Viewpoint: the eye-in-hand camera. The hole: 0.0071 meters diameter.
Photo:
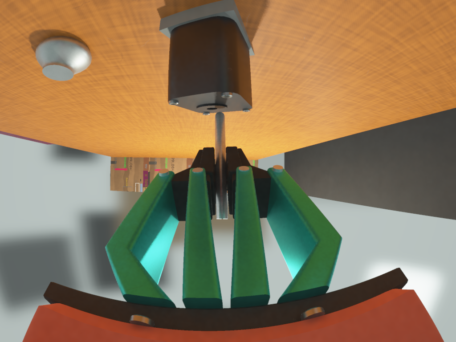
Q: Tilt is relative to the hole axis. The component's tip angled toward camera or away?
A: away
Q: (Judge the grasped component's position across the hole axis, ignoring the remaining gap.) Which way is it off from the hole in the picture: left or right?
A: Right
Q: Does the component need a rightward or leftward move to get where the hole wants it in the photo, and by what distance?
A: Leftward, 5.1 mm
